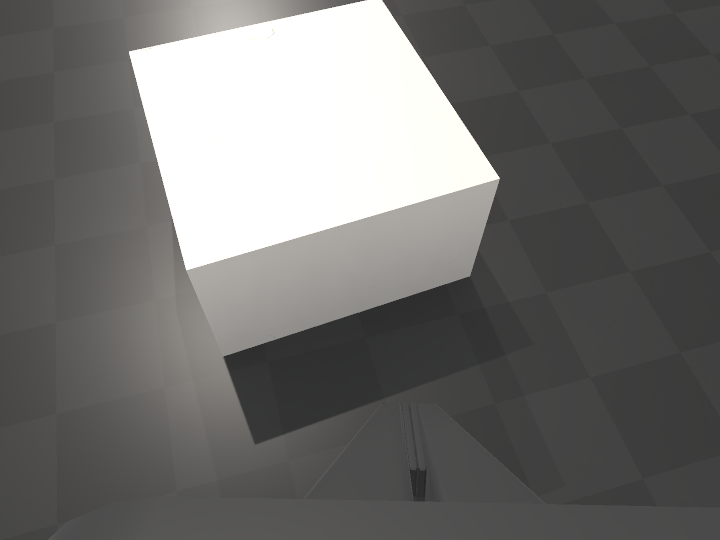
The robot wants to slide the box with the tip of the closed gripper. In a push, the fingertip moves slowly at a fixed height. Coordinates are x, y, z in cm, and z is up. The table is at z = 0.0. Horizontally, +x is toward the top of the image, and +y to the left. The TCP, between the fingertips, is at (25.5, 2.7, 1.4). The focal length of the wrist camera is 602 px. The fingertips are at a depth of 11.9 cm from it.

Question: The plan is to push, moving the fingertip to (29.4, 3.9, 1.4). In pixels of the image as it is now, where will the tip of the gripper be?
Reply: (348, 251)

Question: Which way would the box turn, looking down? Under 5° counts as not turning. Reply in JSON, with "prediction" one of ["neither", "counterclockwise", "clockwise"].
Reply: {"prediction": "neither"}
